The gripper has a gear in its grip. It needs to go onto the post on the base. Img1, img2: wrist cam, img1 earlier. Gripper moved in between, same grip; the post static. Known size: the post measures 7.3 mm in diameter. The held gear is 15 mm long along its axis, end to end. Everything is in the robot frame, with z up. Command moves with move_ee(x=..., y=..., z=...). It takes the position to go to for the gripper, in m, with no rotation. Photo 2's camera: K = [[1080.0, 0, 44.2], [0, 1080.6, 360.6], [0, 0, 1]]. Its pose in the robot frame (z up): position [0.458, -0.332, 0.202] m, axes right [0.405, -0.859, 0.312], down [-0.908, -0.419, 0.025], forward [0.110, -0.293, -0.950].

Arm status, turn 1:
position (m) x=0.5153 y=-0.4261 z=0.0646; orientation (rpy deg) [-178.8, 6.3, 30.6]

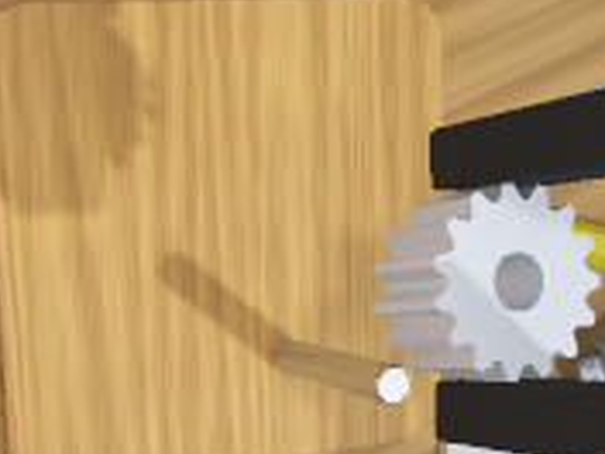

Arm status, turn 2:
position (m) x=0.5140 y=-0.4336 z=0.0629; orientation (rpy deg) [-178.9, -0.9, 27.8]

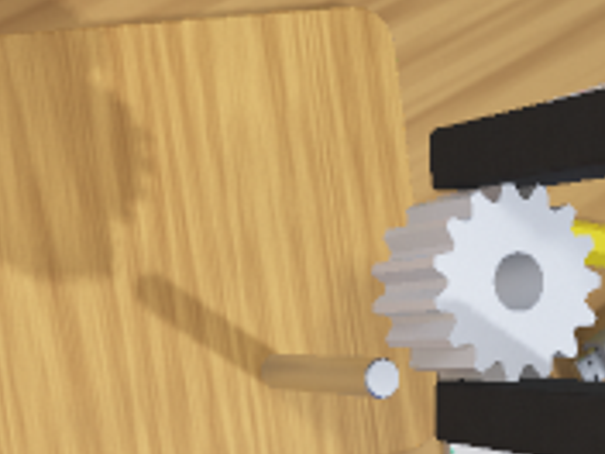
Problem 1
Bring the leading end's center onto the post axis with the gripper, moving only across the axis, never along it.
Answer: move_ee(x=0.5003, y=-0.4400, z=0.0629)

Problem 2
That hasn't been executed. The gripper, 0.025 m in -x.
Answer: move_ee(x=0.4890, y=-0.4336, z=0.0629)

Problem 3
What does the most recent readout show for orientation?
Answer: [-178.9, -0.9, 27.8]

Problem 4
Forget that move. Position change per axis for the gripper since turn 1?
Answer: x=-0.0013 y=-0.0075 z=-0.0017
